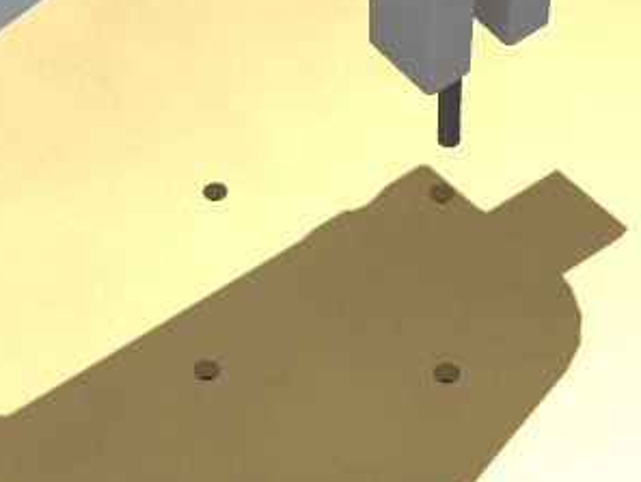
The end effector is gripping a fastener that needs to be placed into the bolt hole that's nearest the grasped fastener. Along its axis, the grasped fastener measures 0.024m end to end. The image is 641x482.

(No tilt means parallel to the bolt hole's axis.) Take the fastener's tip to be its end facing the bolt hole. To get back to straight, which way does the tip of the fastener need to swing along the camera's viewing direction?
Away from the camera
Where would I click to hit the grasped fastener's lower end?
x=448, y=141
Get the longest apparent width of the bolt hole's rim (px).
25
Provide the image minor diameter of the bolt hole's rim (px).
19
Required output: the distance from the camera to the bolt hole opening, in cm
36.6 cm
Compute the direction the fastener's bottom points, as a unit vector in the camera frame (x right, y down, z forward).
[0.04, 0.79, 0.61]
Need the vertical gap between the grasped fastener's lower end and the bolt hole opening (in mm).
10.0
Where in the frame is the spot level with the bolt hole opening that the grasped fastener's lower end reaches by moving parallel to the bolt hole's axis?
x=446, y=194
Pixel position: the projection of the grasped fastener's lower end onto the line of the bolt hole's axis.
x=443, y=140
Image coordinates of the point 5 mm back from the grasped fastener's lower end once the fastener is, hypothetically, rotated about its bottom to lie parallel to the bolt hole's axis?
x=450, y=113
